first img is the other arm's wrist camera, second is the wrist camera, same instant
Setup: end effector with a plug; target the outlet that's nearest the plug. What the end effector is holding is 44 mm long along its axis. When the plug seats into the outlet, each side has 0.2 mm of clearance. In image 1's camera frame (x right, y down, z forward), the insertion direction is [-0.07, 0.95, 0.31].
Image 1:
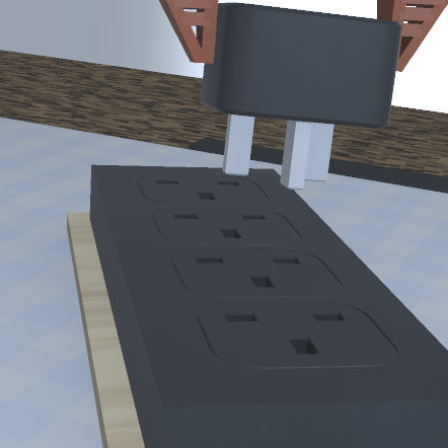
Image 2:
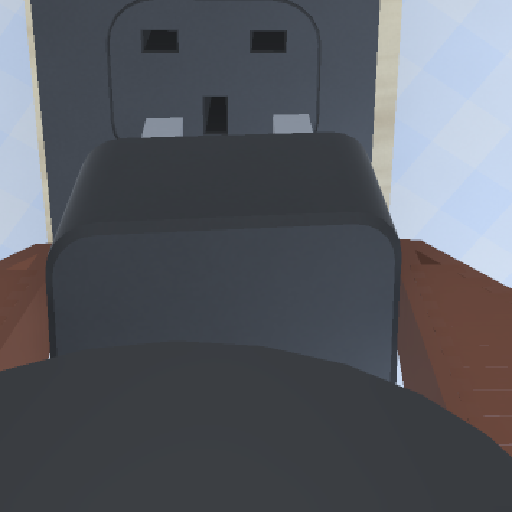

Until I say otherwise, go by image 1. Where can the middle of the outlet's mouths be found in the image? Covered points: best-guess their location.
[255, 271]
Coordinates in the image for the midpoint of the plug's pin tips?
[283, 182]
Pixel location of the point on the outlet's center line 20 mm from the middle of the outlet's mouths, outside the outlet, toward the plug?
[261, 201]
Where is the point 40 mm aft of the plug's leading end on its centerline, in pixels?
[302, 26]
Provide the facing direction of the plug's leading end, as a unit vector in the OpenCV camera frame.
[-0.11, 0.97, 0.20]
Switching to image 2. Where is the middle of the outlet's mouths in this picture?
[214, 83]
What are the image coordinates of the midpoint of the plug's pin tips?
[228, 175]
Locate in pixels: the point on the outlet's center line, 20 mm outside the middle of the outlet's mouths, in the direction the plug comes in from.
[206, 133]
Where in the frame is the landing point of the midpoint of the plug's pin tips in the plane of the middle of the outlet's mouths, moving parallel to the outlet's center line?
[236, 103]
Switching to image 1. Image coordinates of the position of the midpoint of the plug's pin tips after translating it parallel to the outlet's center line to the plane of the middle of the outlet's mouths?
[274, 277]
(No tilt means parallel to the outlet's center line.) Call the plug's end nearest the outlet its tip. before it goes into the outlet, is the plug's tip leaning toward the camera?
yes
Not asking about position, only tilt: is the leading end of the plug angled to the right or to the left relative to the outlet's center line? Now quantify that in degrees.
Left, 2°
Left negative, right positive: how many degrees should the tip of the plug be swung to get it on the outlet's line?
2°
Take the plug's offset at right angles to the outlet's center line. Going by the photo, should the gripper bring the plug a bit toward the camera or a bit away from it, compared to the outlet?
A bit away from the camera, 3.4 mm.
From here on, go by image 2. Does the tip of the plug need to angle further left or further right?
Further right
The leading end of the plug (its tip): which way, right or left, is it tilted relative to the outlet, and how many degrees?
Left, 3°
